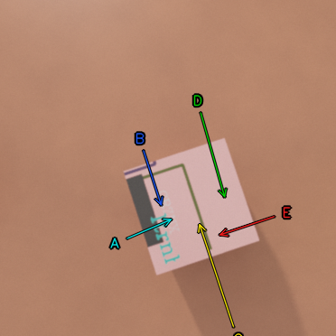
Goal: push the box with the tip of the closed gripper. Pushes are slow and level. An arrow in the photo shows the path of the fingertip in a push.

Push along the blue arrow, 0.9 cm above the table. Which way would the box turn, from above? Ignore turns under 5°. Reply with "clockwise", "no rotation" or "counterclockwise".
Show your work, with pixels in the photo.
The push goes from (143, 150) to (161, 204).
In the photo, it goes mostly down.
The center of mass is at (194, 209).
The push's line passes left of the center of mass.
Pushing down, left of the center of mass, turns it counterclockwise.
Answer: counterclockwise
